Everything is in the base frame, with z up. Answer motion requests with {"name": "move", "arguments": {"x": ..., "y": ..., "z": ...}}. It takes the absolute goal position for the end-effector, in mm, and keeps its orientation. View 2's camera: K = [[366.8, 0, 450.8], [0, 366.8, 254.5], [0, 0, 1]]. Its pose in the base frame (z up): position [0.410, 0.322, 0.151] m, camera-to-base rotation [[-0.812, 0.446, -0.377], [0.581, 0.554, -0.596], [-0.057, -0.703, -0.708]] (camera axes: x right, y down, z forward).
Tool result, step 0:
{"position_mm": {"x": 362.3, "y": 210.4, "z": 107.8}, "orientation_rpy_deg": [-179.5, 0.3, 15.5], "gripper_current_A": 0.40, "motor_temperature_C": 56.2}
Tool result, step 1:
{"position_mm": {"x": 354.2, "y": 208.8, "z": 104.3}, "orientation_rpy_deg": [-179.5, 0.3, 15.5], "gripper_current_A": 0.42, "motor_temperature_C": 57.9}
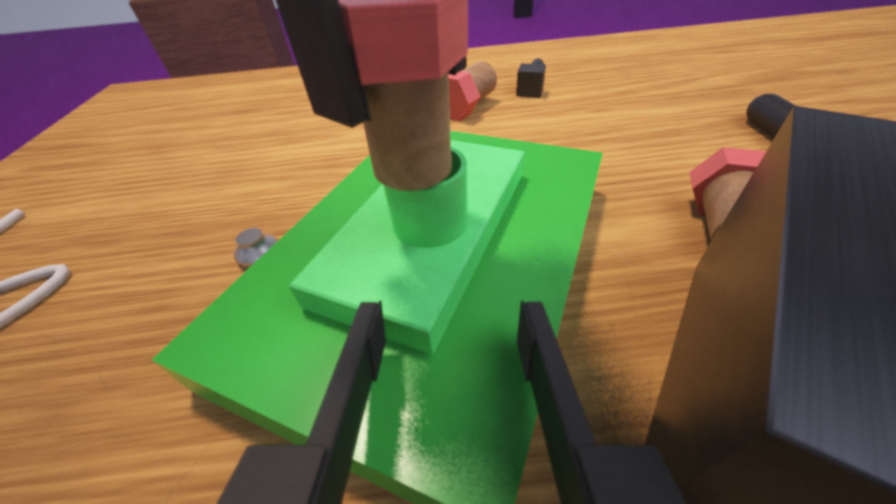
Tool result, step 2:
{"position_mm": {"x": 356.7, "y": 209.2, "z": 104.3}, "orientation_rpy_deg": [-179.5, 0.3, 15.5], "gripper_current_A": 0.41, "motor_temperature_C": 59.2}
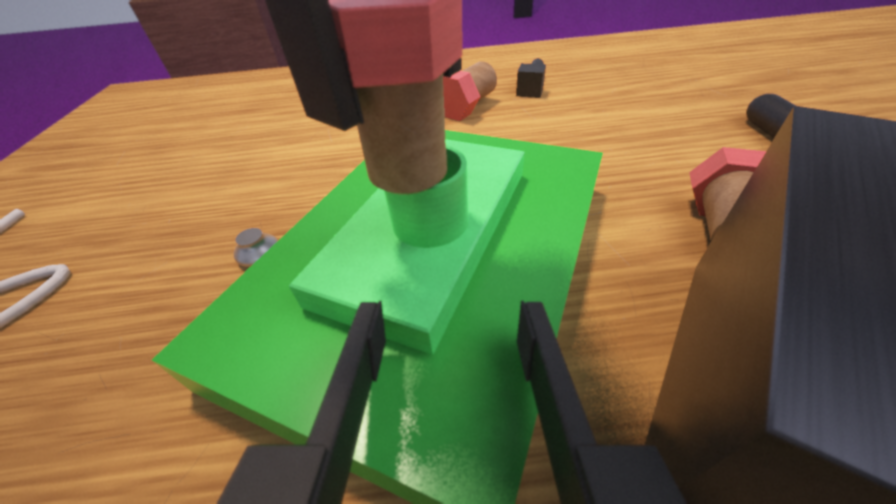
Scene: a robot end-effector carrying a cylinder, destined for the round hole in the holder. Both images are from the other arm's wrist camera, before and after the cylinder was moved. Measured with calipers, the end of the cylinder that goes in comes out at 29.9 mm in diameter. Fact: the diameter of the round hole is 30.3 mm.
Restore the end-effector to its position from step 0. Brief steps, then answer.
Now at {"x": 356.7, "y": 209.2, "z": 104.3}
Move by {"x": 5.6, "y": 1.2, "z": 3.5}
x: 356.7 + 5.6 = 362.3
y: 209.2 + 1.2 = 210.4
z: 104.3 + 3.5 = 107.8
Final answer: {"name": "move", "arguments": {"x": 362.3, "y": 210.4, "z": 107.8}}
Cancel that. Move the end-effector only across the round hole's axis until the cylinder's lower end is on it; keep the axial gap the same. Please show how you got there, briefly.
Now at {"x": 356.7, "y": 209.2, "z": 104.3}
Move by {"x": -8.6, "y": -2.7, "z": 0.0}
x: 356.7 - 8.6 = 348.1
y: 209.2 - 2.7 = 206.5
z: 104.3 + 0.0 = 104.3
Final answer: {"name": "move", "arguments": {"x": 348.1, "y": 206.5, "z": 104.3}}
